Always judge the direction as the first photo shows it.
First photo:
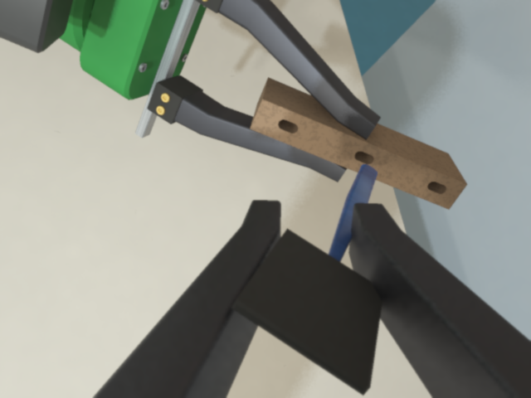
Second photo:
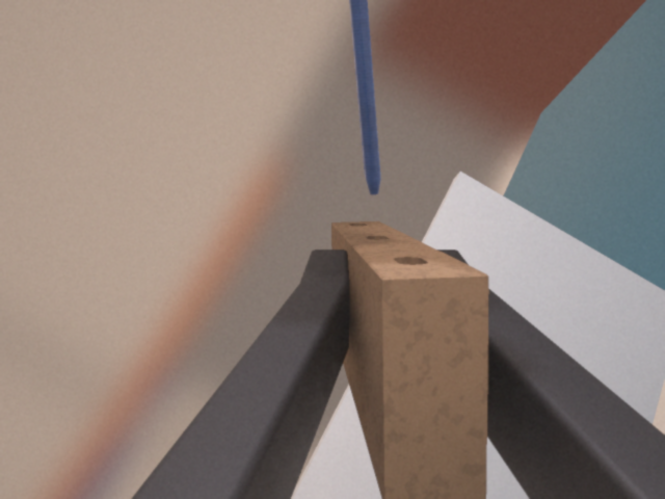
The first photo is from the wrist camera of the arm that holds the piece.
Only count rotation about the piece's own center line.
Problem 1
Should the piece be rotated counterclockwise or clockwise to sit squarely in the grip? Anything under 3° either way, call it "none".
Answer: Counterclockwise
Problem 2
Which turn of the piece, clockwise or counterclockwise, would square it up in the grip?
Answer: Counterclockwise
